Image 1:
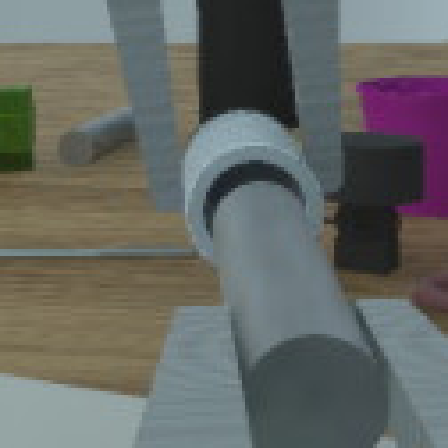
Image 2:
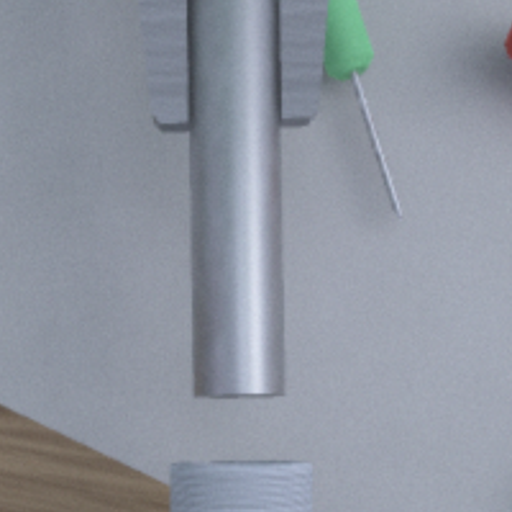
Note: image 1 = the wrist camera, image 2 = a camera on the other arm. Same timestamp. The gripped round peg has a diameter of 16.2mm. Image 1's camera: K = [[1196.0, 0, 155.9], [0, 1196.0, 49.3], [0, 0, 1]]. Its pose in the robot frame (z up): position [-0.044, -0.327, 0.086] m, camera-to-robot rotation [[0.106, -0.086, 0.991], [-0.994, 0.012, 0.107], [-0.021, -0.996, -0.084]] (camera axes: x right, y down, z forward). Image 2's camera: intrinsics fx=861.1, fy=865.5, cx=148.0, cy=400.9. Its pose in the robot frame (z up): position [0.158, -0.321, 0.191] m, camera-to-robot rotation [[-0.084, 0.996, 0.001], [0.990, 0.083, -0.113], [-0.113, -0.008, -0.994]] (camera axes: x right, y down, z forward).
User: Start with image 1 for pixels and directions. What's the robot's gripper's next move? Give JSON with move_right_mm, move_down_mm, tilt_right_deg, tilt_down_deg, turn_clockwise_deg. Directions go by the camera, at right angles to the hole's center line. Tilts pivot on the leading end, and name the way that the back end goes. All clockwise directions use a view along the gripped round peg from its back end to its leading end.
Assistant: {"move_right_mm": 0.0, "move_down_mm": 0.0, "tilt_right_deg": 0, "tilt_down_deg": 0, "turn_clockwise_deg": 0}
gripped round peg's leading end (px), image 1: (260, 228)
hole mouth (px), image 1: (255, 211)
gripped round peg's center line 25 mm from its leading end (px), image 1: (273, 273)
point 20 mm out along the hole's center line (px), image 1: (264, 242)
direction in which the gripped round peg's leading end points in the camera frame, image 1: [0.01, -0.12, 0.99]
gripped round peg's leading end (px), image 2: (239, 396)
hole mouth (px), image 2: (240, 462)
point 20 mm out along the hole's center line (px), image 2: (238, 348)
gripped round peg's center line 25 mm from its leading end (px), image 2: (236, 254)
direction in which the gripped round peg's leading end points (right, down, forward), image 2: [0.01, 1.00, -0.04]
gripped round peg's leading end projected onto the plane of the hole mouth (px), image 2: (240, 462)
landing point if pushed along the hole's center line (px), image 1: (255, 211)
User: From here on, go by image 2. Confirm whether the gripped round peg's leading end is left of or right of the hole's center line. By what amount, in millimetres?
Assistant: 0 mm
